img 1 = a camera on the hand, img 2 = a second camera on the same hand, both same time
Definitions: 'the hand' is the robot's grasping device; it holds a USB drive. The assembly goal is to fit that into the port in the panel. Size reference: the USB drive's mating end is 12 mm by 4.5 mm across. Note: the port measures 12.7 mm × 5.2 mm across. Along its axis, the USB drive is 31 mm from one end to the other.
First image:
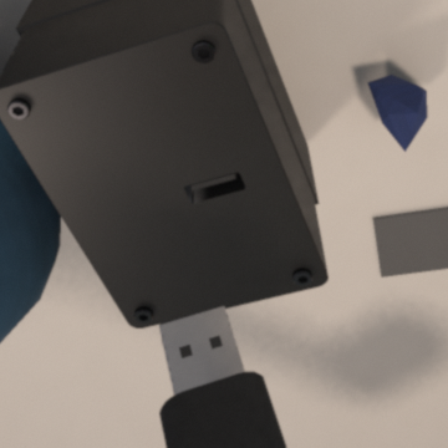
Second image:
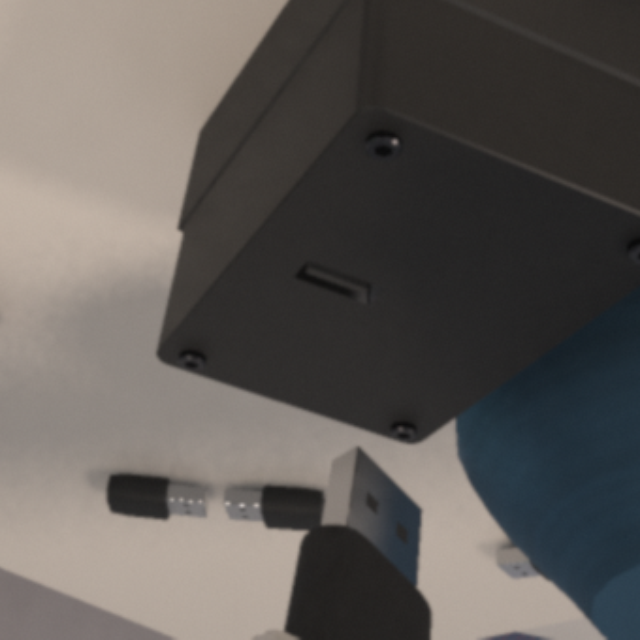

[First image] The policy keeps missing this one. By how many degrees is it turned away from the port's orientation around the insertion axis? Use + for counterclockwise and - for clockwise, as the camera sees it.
-18°
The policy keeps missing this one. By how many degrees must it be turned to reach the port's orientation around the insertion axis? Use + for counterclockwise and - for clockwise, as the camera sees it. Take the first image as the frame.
18°
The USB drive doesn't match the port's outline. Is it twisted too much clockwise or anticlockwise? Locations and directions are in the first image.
clockwise
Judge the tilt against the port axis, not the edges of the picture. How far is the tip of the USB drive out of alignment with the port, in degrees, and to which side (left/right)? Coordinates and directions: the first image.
17 degrees, left
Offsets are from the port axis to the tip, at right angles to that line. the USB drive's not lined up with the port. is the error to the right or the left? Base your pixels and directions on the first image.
to the left
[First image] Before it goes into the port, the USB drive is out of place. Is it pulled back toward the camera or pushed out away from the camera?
Pushed out
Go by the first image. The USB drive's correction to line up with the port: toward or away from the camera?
Toward
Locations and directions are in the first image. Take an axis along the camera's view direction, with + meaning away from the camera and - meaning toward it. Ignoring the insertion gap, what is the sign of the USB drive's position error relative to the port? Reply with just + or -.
+
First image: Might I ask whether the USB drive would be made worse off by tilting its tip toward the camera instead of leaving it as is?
Yes
